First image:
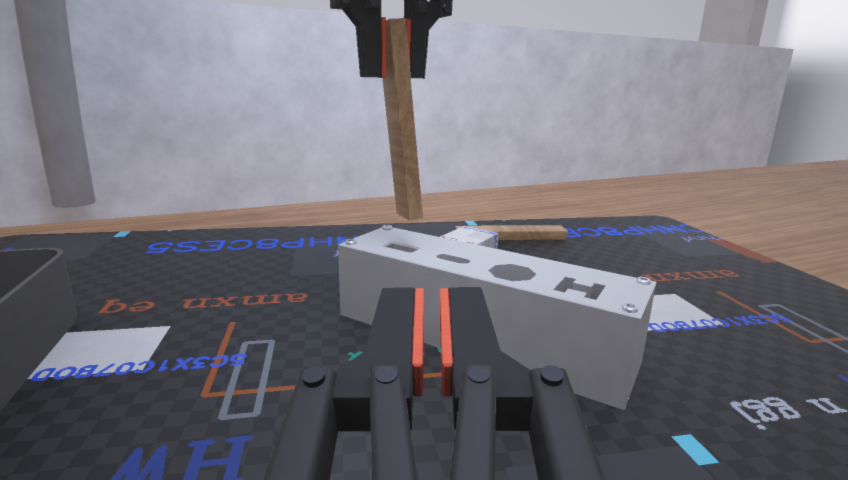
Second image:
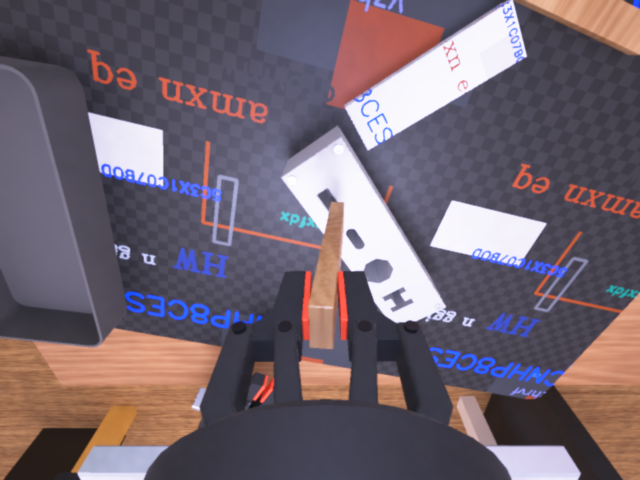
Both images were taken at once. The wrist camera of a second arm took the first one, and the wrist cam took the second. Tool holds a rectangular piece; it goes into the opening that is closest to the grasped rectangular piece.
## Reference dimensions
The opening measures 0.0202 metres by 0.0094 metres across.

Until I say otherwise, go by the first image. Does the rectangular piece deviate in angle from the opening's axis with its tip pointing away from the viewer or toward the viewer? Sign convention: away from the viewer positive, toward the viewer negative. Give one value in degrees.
0
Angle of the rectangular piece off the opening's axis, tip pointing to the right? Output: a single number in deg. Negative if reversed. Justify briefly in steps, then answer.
Tip at [409, 215]
50 mm back along its center line: [401, 130]
If it were straight, that would be at [410, 130]
The difference has a component of 9.5 px to the left
At about 1.78 px/mm, that's 9.5 / 1.78 = 5.3 mm
Its rear end leans asin(5.3 / 50) = 6° that way, so its tip points to the right
Final answer: 6
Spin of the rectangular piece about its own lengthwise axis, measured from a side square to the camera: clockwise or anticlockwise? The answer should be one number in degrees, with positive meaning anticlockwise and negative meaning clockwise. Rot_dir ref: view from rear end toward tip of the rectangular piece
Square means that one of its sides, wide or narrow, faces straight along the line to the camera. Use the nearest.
22
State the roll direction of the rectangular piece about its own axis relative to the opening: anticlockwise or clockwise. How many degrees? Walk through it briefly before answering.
Across its tip, its midline runs from [403, 217] to [415, 214]
Matched to the opening, that would run from [405, 217] to [413, 214]
So it's rolled about 33° clockwise
Final answer: Clockwise, 33°
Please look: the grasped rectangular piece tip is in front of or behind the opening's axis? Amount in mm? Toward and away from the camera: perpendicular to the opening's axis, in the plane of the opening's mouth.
Behind, 0.7 mm
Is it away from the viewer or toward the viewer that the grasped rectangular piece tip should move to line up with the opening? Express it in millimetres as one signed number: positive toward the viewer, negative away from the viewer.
0.7
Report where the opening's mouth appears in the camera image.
[401, 246]
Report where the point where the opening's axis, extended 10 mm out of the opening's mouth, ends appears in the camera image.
[401, 231]
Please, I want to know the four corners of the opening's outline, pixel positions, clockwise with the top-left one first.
[383, 245], [392, 241], [419, 248], [410, 252]
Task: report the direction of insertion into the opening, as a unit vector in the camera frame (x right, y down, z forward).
[-0.02, 0.95, 0.31]
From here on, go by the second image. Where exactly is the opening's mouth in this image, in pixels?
[329, 203]
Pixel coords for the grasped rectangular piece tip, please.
[337, 215]
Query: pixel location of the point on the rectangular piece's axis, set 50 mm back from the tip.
[332, 252]
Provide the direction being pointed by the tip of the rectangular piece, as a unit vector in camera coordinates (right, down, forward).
[0.11, -0.45, 0.89]
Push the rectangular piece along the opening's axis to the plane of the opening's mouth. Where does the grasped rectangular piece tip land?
[336, 204]
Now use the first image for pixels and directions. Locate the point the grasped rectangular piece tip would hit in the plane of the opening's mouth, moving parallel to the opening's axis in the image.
[409, 246]
